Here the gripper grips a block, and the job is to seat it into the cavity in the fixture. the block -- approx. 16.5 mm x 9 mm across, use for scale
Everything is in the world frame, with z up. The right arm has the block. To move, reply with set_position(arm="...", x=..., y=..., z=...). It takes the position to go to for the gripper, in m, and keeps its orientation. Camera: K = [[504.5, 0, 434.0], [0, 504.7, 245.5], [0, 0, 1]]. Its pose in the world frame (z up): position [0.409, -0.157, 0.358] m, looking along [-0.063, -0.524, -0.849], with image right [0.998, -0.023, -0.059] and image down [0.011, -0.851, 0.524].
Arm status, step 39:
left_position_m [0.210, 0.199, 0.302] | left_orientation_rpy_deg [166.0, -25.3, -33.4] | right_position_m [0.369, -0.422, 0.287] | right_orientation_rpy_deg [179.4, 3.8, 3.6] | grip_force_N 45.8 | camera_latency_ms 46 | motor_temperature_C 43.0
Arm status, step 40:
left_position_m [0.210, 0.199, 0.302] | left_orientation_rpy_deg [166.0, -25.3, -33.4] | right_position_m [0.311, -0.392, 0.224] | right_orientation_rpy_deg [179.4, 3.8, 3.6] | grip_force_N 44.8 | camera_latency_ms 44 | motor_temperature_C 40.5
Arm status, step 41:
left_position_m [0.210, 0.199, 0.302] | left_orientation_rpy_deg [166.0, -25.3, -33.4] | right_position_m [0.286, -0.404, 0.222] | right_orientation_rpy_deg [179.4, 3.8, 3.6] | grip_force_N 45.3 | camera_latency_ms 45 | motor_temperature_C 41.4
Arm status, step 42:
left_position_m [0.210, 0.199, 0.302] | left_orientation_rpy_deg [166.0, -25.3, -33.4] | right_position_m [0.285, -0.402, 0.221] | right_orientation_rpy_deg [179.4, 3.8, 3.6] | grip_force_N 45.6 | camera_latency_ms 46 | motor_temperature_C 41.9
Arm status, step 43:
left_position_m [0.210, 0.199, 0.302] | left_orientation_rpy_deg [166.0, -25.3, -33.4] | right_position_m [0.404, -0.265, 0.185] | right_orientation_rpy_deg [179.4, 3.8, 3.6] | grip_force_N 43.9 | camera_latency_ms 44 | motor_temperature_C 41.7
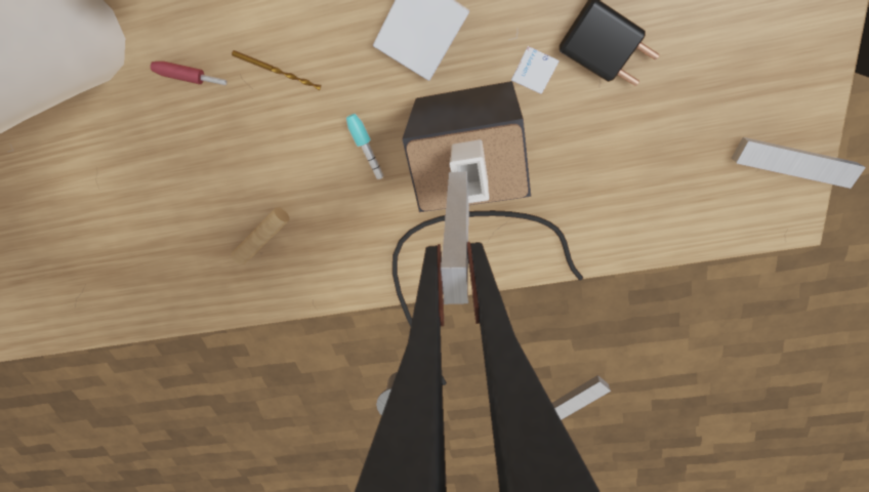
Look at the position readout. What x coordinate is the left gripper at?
0.210 m
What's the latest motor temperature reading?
41.7 C
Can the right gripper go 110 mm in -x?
set_position(arm="right", x=0.294, y=-0.265, z=0.185)
